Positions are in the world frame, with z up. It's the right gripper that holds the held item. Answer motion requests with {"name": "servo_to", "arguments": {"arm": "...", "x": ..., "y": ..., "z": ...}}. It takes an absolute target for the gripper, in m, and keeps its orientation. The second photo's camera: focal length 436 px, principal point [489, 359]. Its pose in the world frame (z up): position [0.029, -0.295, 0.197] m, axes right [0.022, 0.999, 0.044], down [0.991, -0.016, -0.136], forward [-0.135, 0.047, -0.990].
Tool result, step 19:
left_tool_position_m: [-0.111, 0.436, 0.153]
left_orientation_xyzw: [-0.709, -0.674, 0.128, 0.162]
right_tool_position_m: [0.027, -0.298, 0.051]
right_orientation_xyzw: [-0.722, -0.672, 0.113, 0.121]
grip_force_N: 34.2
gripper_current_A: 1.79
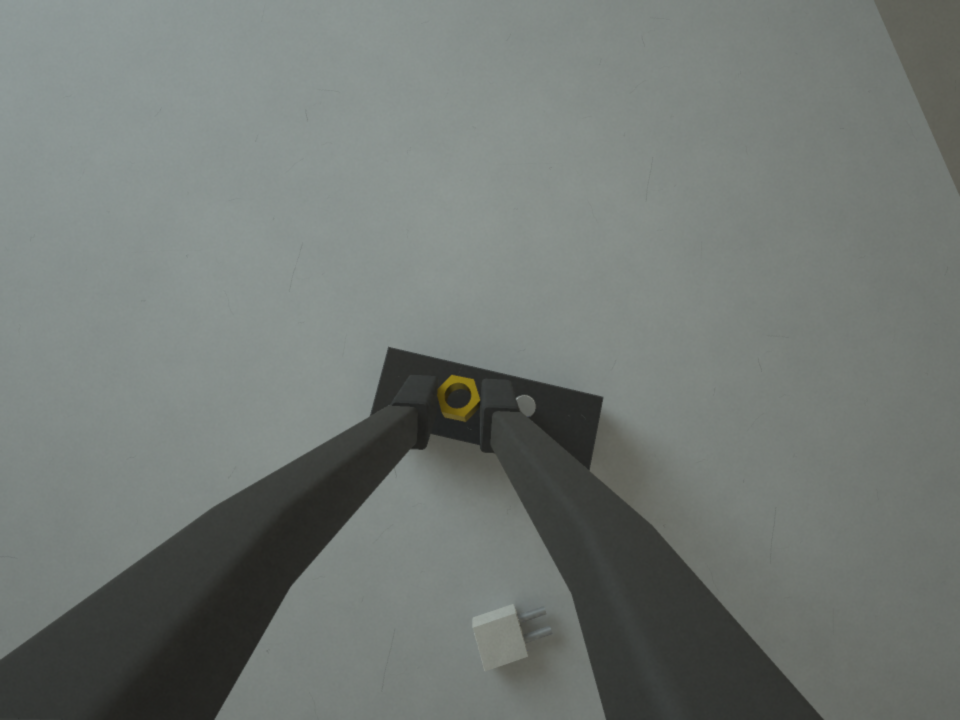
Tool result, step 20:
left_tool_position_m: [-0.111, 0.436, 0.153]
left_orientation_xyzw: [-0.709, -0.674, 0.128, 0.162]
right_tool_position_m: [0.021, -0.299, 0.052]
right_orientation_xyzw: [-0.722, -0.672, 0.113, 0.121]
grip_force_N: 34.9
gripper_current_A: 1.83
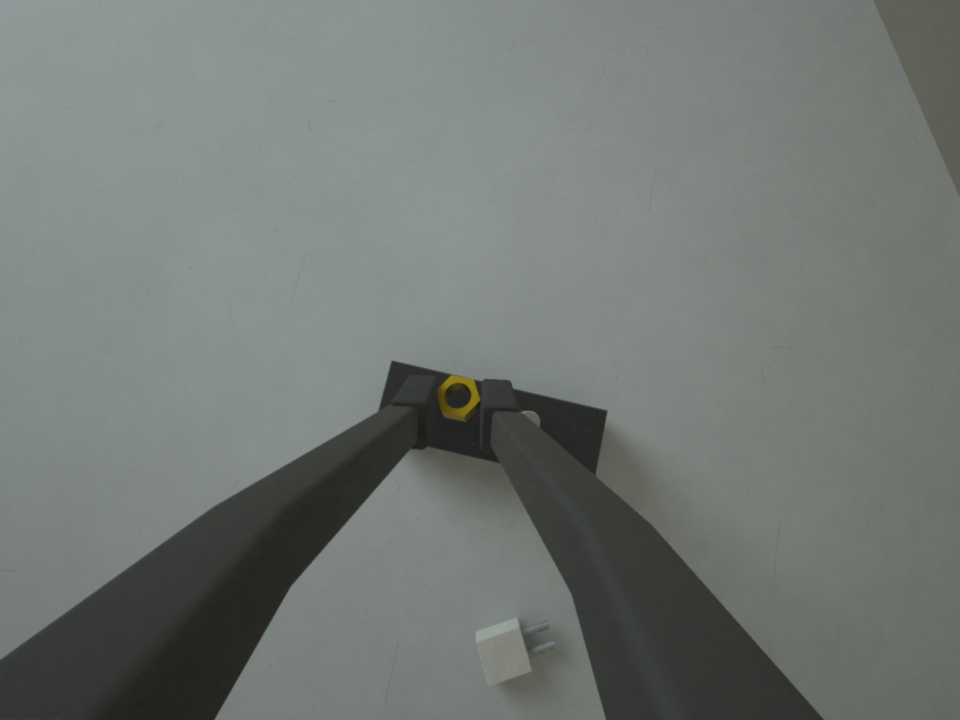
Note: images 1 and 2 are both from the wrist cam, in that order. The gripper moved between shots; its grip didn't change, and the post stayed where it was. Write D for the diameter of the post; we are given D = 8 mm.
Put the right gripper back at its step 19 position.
{"name": "servo_to", "arguments": {"arm": "right", "x": 0.027, "y": -0.298, "z": 0.051}}
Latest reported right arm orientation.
[-0.722, -0.672, 0.113, 0.121]
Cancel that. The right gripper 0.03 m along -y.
{"name": "servo_to", "arguments": {"arm": "right", "x": 0.021, "y": -0.329, "z": 0.052}}
